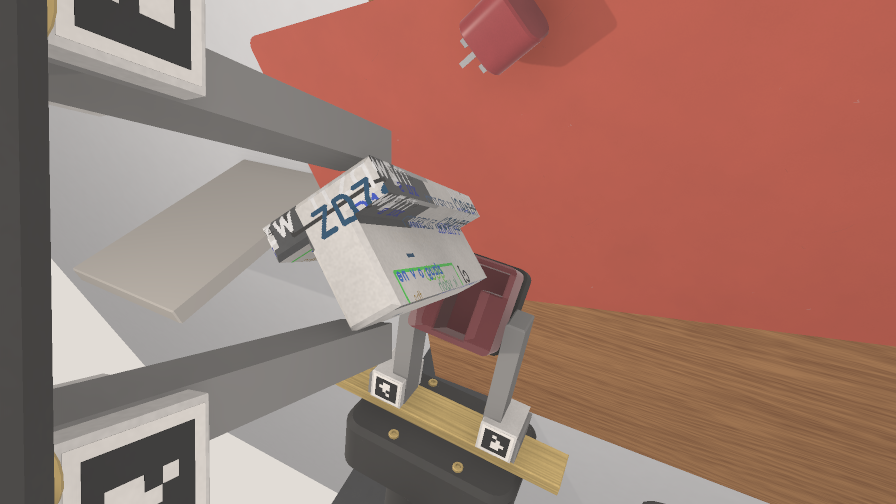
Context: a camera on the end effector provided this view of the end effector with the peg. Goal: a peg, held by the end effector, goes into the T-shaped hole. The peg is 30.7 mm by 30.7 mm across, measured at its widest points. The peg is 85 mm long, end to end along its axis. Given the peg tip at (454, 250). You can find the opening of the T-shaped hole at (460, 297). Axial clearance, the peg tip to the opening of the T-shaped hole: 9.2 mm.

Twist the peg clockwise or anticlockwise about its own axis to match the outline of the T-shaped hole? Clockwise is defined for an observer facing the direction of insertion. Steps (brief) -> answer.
Across its tip, its midline runs from (438, 219) to (472, 282)
Matched to the T-shaped hole, that would run from (465, 215) to (444, 284)
So it's rolled about 47° anticlockwise
=> Clockwise
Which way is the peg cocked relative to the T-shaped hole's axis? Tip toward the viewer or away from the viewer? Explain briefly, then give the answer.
Tip at (454, 250)
50 mm back along its center line: (406, 252)
If it were straight, that would be at (405, 226)
The difference has a component of 7.5 px toward the viewer
At about 3.2 px/mm, that's 7.5 / 3.2 = 2.3 mm
Its rear end leans asin(2.3 / 50) = 3° that way, so its tip points away from the viewer
=> Away
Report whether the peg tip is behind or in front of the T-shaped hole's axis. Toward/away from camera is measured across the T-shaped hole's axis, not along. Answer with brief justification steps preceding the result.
Tip at (454, 250), T-shaped hole at (460, 297)
Gap along the axis ≈ 9.2 mm
Pushed straight in, it lands at (461, 253)
Its miss has a component of 12.7 px away from the viewer
Scale that way ≈ 2.35 px/mm
Offset = 12.7 / 2.35 = 5.4 mm
=> Behind
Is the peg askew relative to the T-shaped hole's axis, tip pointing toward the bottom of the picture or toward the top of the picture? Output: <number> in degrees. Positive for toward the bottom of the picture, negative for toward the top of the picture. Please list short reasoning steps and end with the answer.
Tip at (454, 250)
50 mm back along its center line: (406, 252)
If it were straight, that would be at (405, 226)
The difference has a component of 24.8 px toward the bottom of the picture
At about 3.49 px/mm, that's 24.8 / 3.49 = 7.1 mm
Its rear end leans asin(7.1 / 50) = 8° that way, so its tip points toward the top of the picture
=> -8
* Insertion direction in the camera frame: [0.30, 0.13, 0.95]
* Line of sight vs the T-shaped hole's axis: 16 degrees
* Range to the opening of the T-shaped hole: 18.3 cm
